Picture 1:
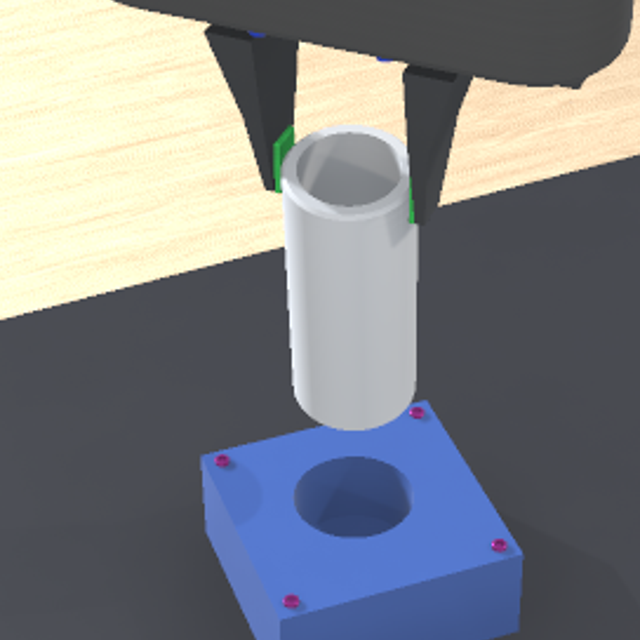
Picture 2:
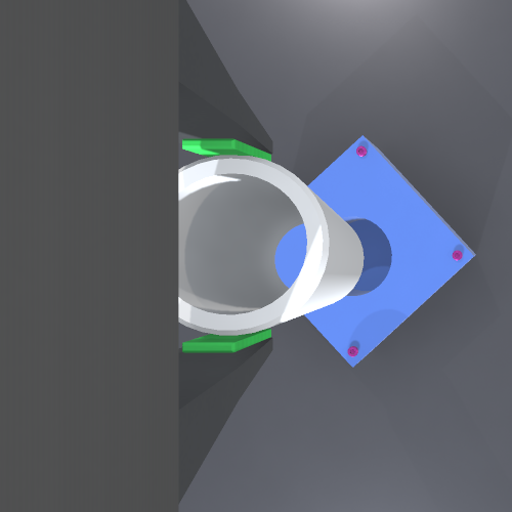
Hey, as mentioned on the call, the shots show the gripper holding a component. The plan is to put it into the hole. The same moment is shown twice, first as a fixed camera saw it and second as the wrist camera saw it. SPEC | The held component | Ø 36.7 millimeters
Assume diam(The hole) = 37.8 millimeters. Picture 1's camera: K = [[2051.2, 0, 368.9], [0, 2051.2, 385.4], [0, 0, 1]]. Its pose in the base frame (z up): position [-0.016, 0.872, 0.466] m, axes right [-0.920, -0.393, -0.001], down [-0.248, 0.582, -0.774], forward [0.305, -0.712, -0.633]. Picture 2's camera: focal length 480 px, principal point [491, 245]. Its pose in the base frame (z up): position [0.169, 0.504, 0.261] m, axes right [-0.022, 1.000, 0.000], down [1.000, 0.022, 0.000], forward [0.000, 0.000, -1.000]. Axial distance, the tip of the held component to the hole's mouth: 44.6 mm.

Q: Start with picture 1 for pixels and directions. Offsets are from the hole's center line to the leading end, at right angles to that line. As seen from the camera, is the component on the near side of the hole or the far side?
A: far

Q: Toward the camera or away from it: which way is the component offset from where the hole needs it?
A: Away

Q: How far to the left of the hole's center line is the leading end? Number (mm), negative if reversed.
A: -0.5

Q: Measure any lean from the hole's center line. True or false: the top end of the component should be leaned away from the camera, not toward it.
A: True
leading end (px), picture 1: [354, 382]
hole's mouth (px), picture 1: [353, 496]
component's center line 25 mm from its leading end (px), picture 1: [353, 327]
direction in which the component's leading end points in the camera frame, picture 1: [0.01, 0.64, 0.77]
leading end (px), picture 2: [314, 259]
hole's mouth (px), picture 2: [352, 256]
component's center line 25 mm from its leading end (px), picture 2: [300, 256]
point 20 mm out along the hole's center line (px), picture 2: [338, 257]
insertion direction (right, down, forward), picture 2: [0.00, 0.00, 1.00]
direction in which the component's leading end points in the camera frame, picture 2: [-0.18, 0.06, 0.98]
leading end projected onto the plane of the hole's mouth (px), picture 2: [349, 256]
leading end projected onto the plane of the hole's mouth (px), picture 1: [355, 493]
